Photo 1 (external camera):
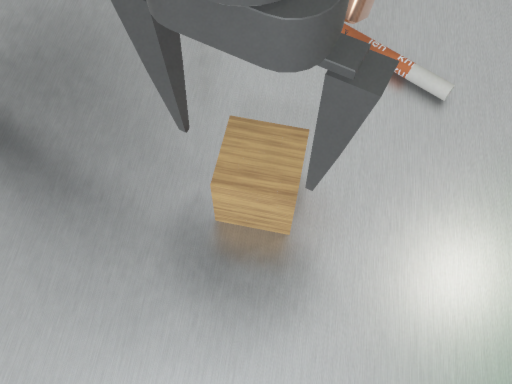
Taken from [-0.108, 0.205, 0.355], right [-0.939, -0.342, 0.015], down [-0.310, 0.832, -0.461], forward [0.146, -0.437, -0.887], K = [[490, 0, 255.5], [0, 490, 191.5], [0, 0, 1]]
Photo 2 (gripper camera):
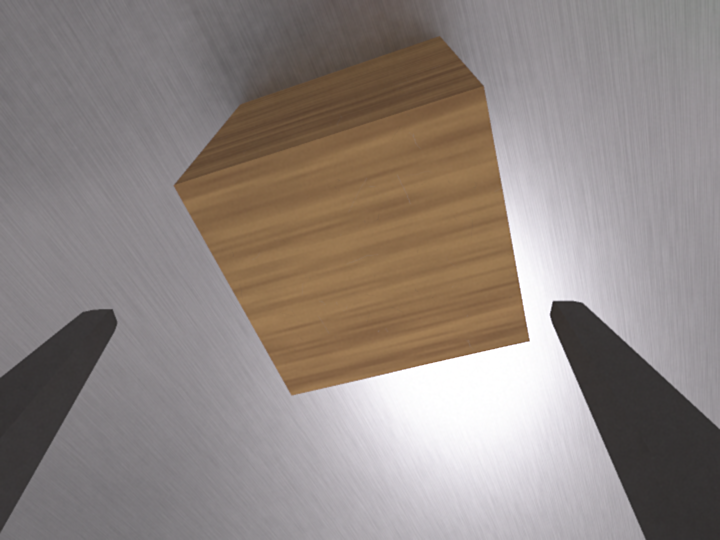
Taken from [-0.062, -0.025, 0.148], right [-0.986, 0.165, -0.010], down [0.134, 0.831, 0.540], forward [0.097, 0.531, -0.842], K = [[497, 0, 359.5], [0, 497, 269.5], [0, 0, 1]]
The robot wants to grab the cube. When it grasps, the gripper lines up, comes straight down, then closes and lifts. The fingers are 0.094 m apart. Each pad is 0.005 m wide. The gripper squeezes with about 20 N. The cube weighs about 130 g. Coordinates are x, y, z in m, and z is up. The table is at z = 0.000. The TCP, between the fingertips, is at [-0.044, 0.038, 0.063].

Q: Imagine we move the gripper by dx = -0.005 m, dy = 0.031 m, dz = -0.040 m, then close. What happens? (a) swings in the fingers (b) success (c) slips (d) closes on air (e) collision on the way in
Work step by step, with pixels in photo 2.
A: Open fingertips: [224, 311] and [521, 306]
Their height above the table: 0.023 m
Way in: clear.
The fingers overlap it by 0.037 m from their tips.
They meet a corner or a slope.
That's too steep for friction to hold.
Answer: c
